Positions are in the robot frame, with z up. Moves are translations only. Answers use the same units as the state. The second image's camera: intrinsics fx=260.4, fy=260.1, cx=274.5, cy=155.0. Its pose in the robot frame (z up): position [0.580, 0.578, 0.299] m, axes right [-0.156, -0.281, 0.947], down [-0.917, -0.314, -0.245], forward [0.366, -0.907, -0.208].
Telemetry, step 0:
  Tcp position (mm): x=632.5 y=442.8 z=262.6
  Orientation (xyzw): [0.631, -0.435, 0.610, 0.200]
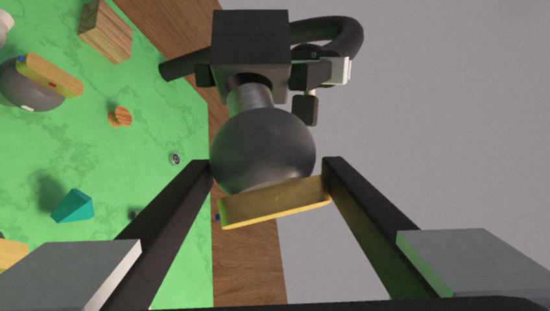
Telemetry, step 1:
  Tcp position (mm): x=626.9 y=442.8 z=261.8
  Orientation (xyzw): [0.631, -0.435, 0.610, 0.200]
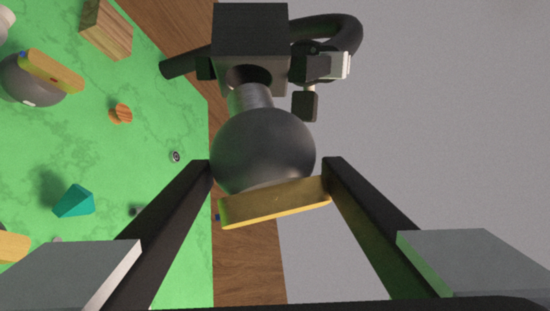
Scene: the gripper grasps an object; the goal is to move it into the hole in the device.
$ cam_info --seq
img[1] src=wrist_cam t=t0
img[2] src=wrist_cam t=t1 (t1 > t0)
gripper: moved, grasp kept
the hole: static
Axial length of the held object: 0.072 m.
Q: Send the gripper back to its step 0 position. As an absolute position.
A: x=632.5 y=442.8 z=262.6
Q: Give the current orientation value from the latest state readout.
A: [0.631, -0.435, 0.610, 0.200]
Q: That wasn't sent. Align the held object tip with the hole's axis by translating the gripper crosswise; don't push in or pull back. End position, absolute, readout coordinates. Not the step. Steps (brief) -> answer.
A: Now at x=626.9 y=442.8 z=261.8
Move by x=0.2 y=-3.1 z=-1.2
x: 626.9 + 0.2 = 627.1
y: 442.8 - 3.1 = 439.7
z: 261.8 - 1.2 = 260.6
=> x=627.1 y=439.7 z=260.6
